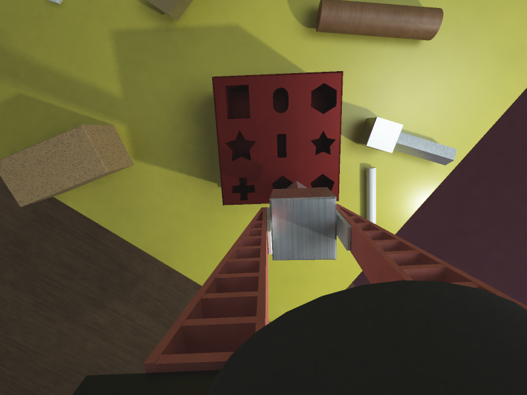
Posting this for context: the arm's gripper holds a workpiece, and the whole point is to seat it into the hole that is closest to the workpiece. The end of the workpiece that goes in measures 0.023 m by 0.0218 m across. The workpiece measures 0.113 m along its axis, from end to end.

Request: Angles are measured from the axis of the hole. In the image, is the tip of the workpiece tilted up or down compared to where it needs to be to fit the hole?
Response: down

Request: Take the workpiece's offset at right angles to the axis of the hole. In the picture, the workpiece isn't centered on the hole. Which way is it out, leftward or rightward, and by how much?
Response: Rightward, 11.4 mm

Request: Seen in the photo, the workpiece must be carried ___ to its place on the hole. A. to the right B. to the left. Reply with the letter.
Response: B

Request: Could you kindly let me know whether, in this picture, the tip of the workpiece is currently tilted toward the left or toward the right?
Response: The tip is tilted toward the right.

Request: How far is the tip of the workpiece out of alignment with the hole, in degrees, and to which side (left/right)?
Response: 5 degrees, right
